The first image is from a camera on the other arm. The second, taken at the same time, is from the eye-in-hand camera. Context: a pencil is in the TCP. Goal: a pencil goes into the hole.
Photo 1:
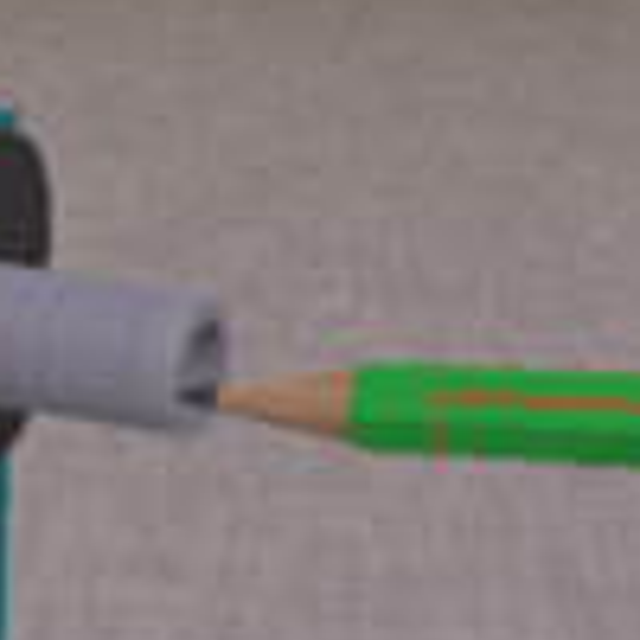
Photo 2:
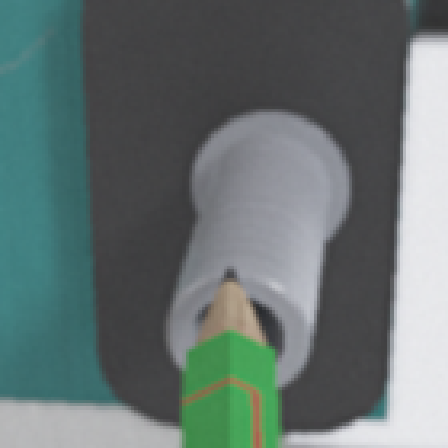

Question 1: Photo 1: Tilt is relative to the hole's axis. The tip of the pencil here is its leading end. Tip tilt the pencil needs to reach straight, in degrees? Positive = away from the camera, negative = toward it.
-2°
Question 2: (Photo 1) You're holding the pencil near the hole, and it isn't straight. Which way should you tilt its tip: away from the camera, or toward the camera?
toward
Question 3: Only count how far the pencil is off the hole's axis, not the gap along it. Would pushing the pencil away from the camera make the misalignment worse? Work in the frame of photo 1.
No
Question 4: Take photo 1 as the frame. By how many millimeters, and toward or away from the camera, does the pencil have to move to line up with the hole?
6.8 mm away from the camera.
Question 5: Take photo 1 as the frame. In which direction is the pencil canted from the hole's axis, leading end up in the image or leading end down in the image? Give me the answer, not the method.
down
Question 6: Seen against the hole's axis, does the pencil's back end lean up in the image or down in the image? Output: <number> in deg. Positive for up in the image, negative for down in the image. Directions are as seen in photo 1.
6
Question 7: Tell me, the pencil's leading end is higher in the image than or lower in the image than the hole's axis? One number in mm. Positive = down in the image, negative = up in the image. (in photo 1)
2.7
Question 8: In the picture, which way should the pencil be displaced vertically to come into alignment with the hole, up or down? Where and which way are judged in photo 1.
Up
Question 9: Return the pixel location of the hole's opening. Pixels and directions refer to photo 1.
(203, 368)
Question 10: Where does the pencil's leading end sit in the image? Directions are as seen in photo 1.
(176, 395)
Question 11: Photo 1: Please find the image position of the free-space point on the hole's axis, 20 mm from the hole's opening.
(416, 404)
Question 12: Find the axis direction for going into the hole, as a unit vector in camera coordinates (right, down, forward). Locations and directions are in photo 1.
[-0.83, -0.16, 0.53]
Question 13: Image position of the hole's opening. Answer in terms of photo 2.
(238, 337)
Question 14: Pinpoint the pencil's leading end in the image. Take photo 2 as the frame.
(230, 271)
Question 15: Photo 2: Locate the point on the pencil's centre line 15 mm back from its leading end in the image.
(230, 357)
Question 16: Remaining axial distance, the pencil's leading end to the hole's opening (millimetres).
1.1 mm
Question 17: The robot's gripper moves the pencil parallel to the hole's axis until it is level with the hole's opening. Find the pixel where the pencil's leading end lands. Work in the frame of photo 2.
(231, 265)
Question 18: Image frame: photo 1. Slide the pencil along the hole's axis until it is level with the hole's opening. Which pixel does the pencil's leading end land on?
(165, 393)
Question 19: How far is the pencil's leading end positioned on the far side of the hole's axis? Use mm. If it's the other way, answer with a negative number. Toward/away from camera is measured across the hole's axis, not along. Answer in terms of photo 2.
-7.0
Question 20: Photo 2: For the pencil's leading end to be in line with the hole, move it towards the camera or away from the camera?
away
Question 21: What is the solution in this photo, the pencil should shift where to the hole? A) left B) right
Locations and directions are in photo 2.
B
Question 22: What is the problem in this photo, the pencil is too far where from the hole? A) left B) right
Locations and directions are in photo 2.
A
